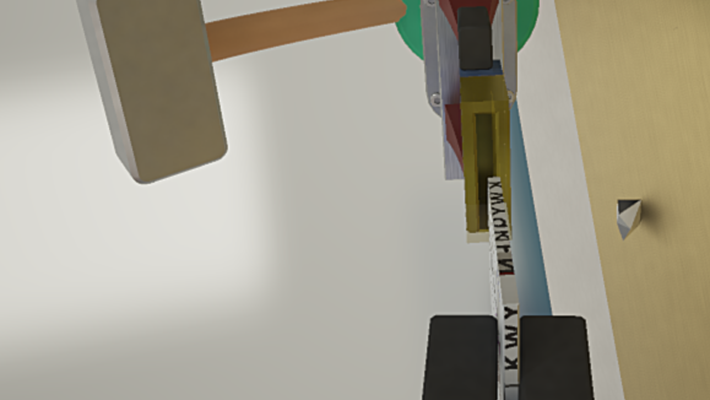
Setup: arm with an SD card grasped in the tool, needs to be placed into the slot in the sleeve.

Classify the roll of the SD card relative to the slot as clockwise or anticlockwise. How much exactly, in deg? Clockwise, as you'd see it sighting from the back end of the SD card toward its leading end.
1 deg clockwise

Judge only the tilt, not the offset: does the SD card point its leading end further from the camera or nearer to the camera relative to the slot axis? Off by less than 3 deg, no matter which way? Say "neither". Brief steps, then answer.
If it were straight, the SD card would be seen about 36° from end-on
It's seen about 35° from end-on
Its back end leans 36 - 35 = 1° nearer to the camera, so its leading end points further from the camera
=> neither

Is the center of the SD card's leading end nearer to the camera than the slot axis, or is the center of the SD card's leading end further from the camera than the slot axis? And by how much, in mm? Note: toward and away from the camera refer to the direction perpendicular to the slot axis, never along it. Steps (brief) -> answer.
Leading end at (494,235), slot at (487,174)
Gap along the axis ≈ 10.3 mm
Pushed straight in, it lands at (491,204)
Its miss has a component of 29.6 px further from the camera
Scale that way ≈ 4.42 px/mm
Offset = 29.6 / 4.42 = 6.7 mm
=> 6.7 mm further

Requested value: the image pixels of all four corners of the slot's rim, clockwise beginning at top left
(475,115), (495,114), (498,230), (479,231)

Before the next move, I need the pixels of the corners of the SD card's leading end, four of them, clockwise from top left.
(488,177), (499,176), (501,289), (490,289)

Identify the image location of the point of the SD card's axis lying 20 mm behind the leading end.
(503,314)

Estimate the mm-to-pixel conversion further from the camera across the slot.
4.5

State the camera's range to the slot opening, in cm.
11.7 cm

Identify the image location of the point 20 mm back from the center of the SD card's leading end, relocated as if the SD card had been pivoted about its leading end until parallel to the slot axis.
(503,315)
